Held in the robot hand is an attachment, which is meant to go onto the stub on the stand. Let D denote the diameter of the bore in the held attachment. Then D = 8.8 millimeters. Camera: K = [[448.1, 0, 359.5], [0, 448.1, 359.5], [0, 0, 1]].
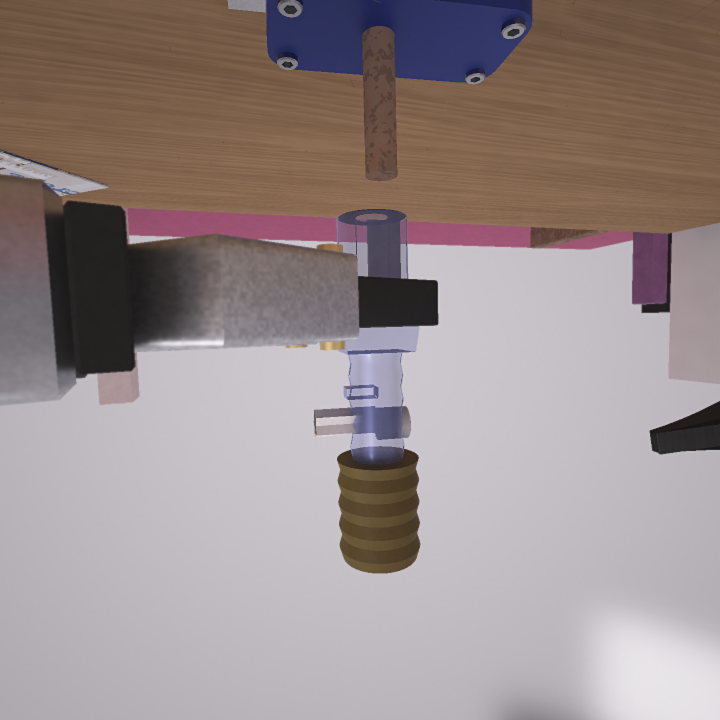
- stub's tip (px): [381, 176]
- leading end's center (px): [371, 217]
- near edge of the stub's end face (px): [381, 170]
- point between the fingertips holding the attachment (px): [383, 307]
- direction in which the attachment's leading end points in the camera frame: [-0.03, -1.00, -0.08]
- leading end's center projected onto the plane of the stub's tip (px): [370, 173]

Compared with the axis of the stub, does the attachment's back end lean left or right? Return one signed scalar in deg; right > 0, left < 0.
0.0

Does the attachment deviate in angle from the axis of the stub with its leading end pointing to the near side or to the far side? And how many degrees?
0.0 deg

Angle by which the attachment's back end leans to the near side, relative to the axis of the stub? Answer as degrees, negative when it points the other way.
0.0

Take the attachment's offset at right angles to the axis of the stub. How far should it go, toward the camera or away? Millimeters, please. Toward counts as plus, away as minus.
-2.5 mm

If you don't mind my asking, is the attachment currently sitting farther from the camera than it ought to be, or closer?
closer
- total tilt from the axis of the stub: 0.0 deg
